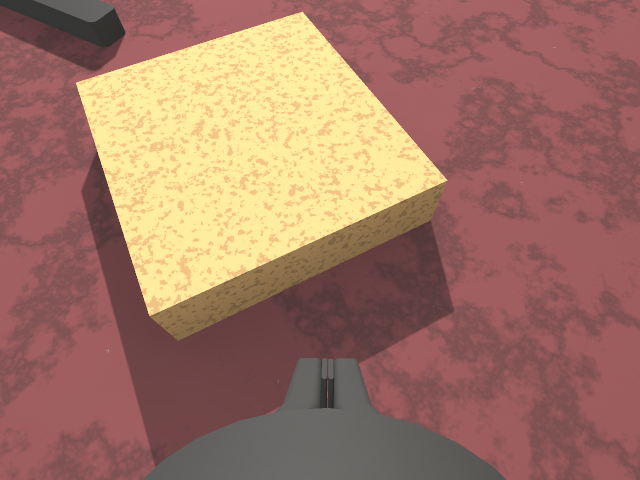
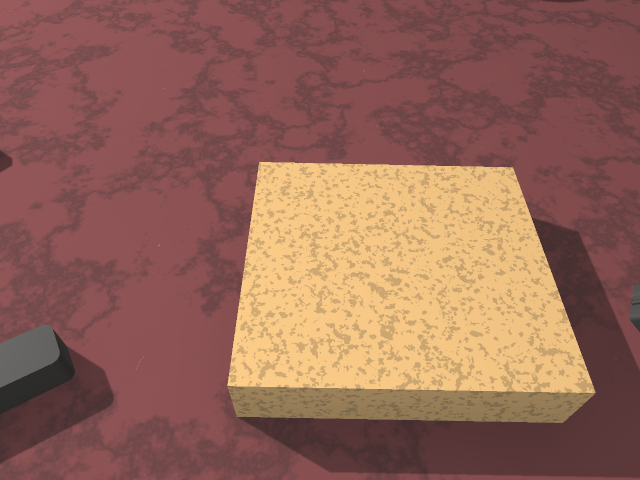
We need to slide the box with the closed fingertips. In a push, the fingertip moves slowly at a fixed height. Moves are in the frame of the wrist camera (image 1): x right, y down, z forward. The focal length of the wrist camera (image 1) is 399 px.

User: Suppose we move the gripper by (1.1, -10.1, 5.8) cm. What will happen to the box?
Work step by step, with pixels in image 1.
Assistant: The push goes from (327, 381) to (347, 140).
In image 1, it goes mostly up.
The center of mass is at (250, 150).
The push's line passes right of the center of mass.
Pushing up, right of the center of mass, turns it counterclockwise.
Answer: It slides, and turns counterclockwise by about 35° (seen from above).
